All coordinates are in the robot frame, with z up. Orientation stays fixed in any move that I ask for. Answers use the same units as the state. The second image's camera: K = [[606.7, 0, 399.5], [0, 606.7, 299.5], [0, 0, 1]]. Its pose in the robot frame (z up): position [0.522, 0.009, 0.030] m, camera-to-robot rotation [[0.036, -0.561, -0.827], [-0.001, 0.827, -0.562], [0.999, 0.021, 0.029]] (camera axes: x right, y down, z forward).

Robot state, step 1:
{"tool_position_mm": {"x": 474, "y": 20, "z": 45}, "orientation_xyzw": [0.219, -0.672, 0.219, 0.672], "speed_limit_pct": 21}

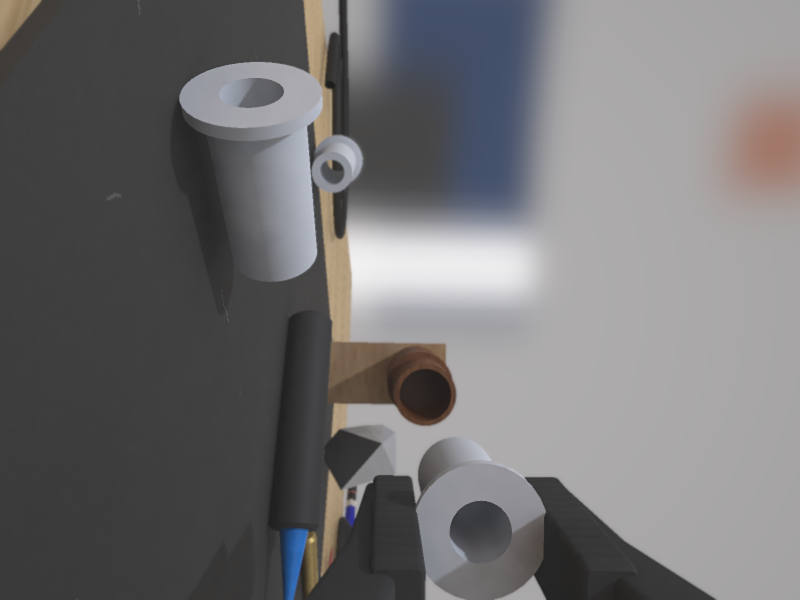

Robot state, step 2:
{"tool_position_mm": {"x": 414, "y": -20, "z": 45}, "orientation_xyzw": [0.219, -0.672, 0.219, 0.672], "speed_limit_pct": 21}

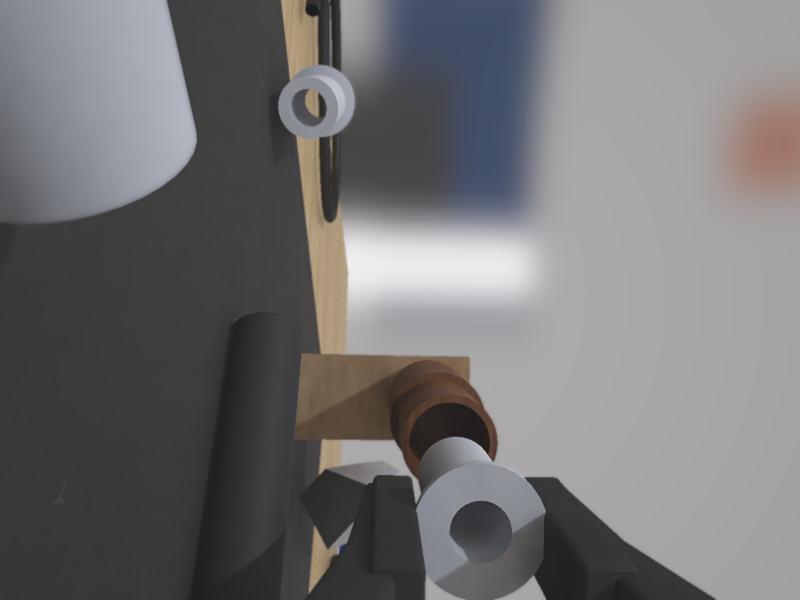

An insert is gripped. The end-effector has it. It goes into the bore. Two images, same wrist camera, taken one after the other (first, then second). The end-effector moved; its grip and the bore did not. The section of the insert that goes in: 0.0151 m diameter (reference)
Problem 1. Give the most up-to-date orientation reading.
[0.219, -0.672, 0.219, 0.672]
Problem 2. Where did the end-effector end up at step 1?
{"x": 474, "y": 20, "z": 45}
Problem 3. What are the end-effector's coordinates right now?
{"x": 414, "y": -20, "z": 45}
